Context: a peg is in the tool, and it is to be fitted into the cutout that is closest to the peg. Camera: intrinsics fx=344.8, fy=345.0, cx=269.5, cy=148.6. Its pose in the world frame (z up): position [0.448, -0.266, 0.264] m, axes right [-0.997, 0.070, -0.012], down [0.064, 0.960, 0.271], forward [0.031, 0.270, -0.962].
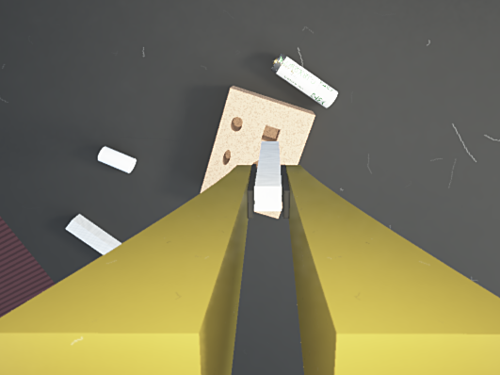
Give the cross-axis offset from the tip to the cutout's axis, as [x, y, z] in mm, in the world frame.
[0.4, 0.8, 0.0]

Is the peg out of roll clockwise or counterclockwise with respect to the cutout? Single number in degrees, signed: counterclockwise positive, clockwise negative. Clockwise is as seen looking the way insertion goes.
17

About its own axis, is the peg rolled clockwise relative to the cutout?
No

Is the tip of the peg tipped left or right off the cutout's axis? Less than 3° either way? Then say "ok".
ok

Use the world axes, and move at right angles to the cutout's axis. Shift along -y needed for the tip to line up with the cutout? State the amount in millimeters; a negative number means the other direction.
-0.8
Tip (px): (270, 149)
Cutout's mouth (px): (270, 134)
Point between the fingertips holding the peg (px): (268, 175)
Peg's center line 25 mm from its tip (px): (269, 162)
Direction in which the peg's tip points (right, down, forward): [0.01, -0.27, 0.96]
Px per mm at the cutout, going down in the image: 1.3
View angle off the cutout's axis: 13°
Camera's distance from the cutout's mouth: 25.3 cm
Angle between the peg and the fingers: 3°

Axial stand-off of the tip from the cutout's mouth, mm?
Unclear from nearly end-on: about 40 to 67 mm. A look from the side would settle it.
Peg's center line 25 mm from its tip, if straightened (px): (269, 162)
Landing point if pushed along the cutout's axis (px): (270, 133)
